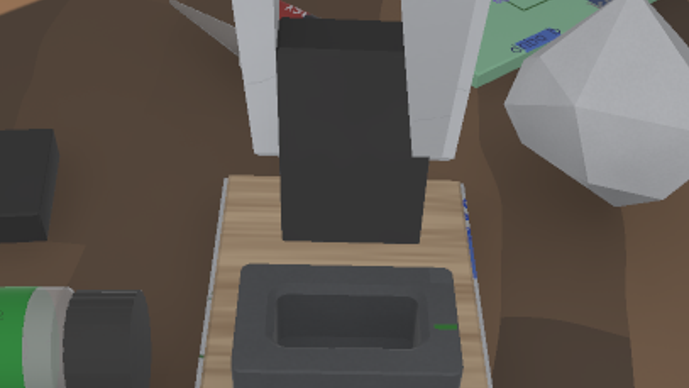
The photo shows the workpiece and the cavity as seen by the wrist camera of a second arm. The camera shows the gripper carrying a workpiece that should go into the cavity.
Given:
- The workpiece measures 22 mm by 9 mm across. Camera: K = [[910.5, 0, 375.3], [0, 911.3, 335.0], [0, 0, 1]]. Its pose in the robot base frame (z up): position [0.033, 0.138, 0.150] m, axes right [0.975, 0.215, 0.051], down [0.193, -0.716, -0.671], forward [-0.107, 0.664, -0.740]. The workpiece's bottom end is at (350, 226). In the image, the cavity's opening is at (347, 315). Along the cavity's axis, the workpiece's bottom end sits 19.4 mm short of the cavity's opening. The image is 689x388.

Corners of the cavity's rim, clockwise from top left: (276, 288), (418, 291), (422, 343), (272, 341)
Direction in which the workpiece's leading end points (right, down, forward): [-0.05, 0.67, 0.74]
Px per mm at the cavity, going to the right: 5.6
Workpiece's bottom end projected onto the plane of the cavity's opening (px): (347, 308)

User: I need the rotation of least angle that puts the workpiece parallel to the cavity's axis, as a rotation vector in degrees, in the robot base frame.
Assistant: [0, 0, 0]

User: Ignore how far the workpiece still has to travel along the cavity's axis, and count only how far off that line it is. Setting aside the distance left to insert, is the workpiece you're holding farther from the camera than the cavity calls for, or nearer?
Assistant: Farther

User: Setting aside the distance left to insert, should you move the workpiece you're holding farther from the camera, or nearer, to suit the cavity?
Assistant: Nearer

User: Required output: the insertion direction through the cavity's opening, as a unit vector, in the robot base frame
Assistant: [0.00, 0.00, -1.00]

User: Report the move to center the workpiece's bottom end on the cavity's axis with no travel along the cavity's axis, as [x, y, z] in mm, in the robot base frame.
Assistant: [0.4, -1.6, 0.0]

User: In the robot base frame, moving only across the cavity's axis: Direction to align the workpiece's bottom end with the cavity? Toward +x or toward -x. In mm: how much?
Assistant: +x, 0.4 mm

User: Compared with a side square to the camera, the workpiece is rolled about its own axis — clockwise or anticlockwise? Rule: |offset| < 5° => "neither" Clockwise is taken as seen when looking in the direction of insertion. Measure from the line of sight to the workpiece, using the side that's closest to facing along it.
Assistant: neither

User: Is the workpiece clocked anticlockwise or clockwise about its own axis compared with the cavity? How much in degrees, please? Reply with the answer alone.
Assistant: 0°

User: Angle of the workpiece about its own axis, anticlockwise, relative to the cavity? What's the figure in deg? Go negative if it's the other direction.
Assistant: 0

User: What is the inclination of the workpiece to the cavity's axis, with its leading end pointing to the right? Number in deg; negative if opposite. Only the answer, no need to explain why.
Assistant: 0
